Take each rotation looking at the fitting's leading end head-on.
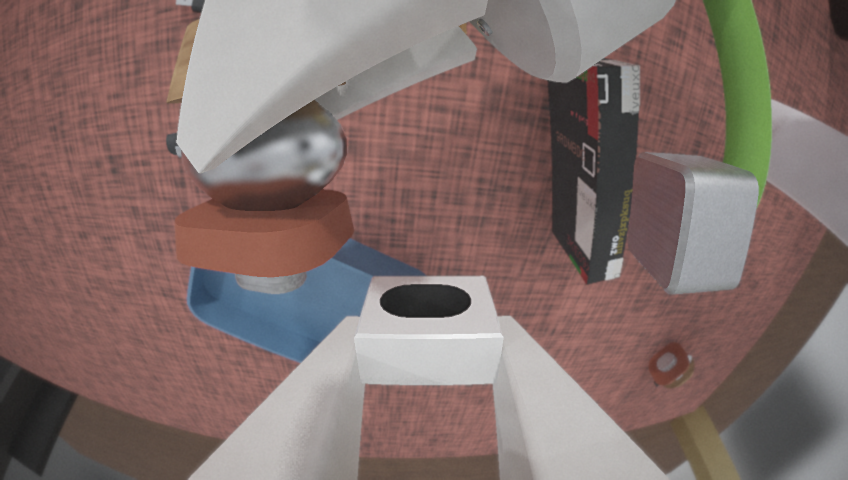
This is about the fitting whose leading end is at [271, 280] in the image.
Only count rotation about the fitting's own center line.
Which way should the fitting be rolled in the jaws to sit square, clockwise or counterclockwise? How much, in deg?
Clockwise, 2.1 degrees
